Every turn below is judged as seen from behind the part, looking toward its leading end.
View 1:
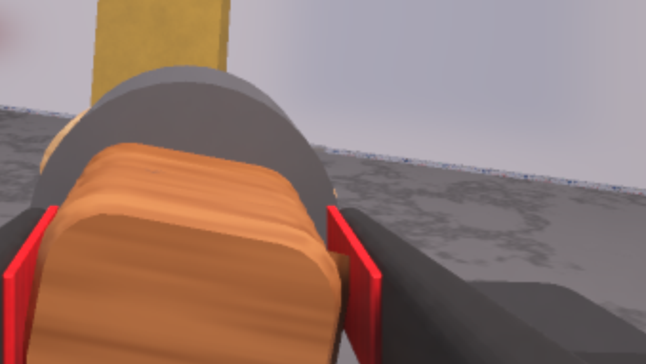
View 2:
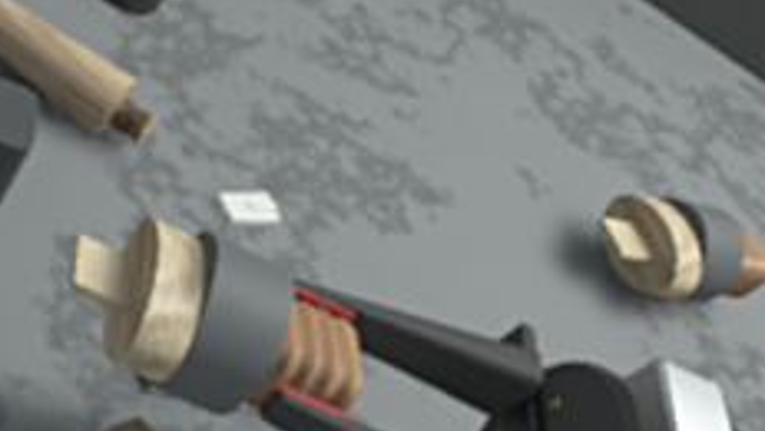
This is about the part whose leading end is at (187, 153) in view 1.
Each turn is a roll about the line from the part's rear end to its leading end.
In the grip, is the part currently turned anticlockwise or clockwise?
clockwise
